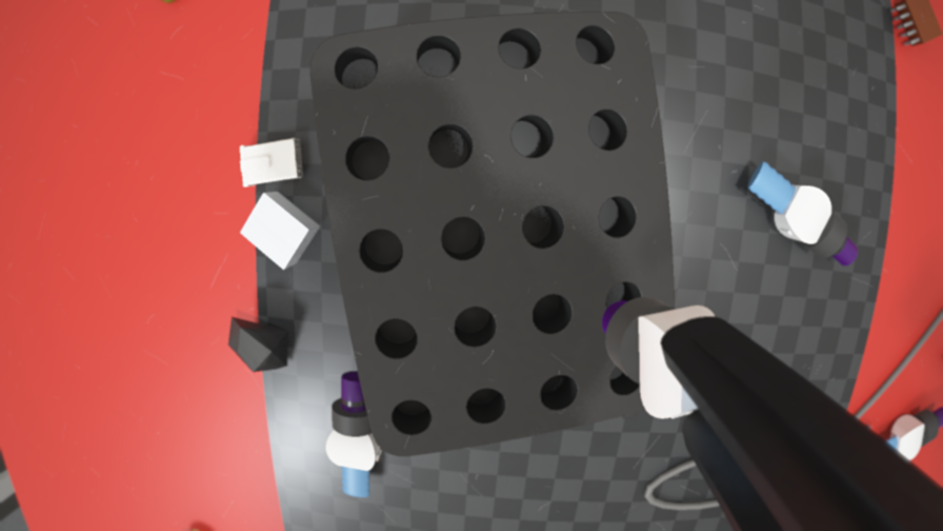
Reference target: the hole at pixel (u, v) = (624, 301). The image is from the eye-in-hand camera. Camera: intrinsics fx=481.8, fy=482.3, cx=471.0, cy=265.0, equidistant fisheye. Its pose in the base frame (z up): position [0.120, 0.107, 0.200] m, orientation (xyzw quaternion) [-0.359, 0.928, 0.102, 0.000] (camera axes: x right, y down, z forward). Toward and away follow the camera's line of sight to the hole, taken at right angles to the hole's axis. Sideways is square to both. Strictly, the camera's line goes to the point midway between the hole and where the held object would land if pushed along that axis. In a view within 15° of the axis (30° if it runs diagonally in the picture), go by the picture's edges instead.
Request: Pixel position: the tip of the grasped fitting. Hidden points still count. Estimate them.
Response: [619, 319]
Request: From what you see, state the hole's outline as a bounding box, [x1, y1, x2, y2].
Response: [606, 282, 641, 320]
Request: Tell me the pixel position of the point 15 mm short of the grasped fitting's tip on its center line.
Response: [638, 333]
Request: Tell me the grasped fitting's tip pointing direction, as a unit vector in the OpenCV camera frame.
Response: [-0.10, -0.17, 0.98]
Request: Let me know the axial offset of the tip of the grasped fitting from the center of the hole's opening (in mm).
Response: 18.8
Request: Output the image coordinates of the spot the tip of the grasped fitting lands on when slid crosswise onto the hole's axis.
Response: [646, 315]
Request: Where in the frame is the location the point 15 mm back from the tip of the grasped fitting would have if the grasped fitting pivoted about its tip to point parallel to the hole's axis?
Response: [638, 333]
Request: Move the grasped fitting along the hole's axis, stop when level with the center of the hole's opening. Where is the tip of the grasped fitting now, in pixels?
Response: [598, 305]
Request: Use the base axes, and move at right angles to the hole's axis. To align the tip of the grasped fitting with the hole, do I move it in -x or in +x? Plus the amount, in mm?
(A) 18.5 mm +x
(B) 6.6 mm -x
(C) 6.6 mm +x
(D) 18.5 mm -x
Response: B
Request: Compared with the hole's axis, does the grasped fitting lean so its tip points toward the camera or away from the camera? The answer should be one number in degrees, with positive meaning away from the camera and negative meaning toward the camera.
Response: 0
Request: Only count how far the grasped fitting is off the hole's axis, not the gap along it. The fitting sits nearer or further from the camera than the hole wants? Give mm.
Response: Nearer, 7.9 mm.
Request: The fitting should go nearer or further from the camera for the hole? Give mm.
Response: Further, 7.9 mm.
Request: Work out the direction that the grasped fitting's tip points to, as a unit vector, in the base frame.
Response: [0.12, 0.14, -0.98]
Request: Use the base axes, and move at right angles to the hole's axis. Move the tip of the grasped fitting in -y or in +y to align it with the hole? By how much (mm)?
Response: 7.3 mm -y
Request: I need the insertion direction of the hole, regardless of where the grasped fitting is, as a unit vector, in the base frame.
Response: [0.12, 0.14, -0.98]
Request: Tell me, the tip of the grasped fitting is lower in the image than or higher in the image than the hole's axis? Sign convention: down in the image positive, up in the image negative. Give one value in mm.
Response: 6.1
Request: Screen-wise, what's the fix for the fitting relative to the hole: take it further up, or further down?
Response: Take it further up on the screen.
